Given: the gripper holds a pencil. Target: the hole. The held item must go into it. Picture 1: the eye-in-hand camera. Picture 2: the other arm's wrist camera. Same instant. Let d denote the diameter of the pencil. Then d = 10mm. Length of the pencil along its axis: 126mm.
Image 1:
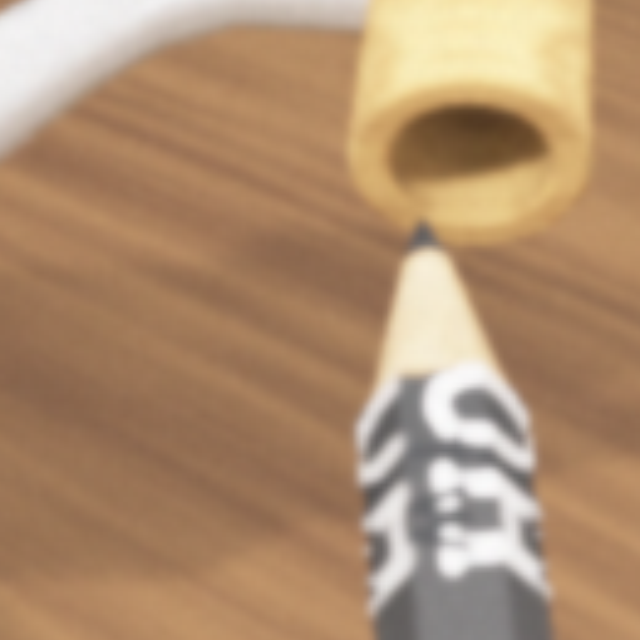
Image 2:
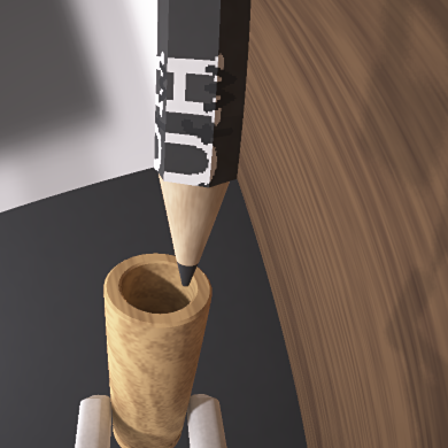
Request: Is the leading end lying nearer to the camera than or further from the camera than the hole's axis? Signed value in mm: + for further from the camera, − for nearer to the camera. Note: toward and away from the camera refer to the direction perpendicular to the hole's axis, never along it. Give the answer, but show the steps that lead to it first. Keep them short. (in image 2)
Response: Image 2: leading end at (185, 284), hole at (158, 285)
Image 1: leading end at (422, 223), hole at (470, 166)
Let g be the gap along the axis, d the offset away from image 2's camera, and s the offset to the right in image 2
s ≈ 3.8 mm
In image 2 it looks 0.3 mm out along the axis: 0.74 g + 0.67 d - 0.03 s = 0.3
In image 1 it looks -2.9 mm across the axis (right is positive): 0.97 d - 0.25 s = -2.9
Solving: g = 2.4 mm, d = -2.0 mm
Answer: -2.0

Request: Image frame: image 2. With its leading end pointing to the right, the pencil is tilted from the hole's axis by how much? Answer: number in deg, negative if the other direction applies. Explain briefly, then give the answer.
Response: Leading end at (185, 284)
30 mm back along its center line: (201, 51)
If it were straight, that would be at (209, 54)
The difference has a component of 7.1 px to the left
At about 9.79 px/mm, that's 7.1 / 9.79 = 0.7 mm
Its rear end leans asin(0.7 / 30) = 1° that way, so its leading end points to the right
Answer: +1

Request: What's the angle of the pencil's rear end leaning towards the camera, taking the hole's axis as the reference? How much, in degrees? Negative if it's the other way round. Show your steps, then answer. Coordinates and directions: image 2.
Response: If it were straight, the pencil would be seen about 48° from end-on
It's seen about 55° from end-on
Its rear end leans 55 - 48 = 7° further from the camera, so its leading end points nearer to the camera
Answer: -7

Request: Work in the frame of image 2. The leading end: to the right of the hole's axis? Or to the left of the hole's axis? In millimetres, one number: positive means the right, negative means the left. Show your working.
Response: Leading end at (185, 284), hole at (158, 285)
Gap along the axis ≈ 2.4 mm
Pushed straight in, it lands at (183, 297)
Its miss has a component of 26.7 px to the right
Scale that way ≈ 7.02 px/mm
Offset = 26.7 / 7.02 = 3.8 mm
Answer: +3.8
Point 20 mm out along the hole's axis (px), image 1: (457, 405)
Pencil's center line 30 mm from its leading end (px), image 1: (461, 614)
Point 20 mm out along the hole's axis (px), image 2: (166, 155)
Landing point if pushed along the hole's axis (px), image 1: (424, 198)

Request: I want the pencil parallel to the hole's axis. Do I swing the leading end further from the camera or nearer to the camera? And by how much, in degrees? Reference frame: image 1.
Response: 0°
